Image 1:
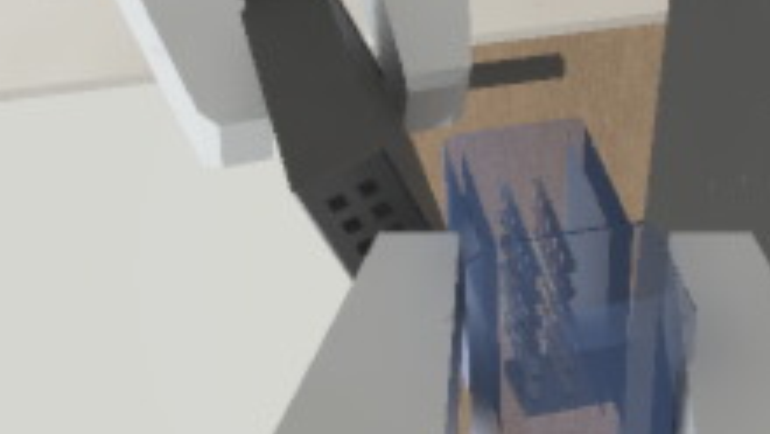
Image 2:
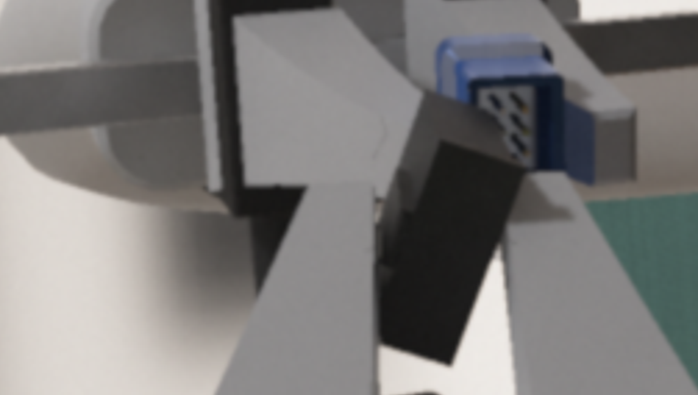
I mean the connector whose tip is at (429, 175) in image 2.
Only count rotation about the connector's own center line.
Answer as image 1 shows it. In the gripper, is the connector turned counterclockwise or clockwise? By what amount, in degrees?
counterclockwise, 22°
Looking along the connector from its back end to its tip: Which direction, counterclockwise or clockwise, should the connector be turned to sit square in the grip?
counterclockwise
